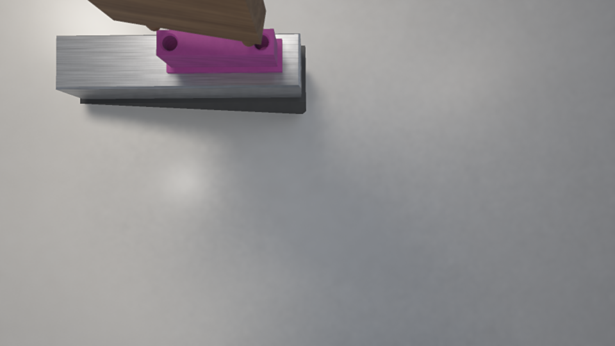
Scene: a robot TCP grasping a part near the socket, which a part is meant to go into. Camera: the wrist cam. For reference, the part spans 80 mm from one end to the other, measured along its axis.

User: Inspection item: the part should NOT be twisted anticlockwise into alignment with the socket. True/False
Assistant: False
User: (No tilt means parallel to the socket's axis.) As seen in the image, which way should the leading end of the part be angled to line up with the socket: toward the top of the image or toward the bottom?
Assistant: bottom
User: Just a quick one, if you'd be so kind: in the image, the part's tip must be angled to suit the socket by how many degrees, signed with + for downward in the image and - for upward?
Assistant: +2°
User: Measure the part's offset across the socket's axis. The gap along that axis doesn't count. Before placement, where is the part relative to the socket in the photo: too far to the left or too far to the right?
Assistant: It's too far to the left.
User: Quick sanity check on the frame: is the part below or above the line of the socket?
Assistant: Above
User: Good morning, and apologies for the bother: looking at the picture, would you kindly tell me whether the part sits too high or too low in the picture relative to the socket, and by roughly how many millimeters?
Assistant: Too high, by 1.9 mm
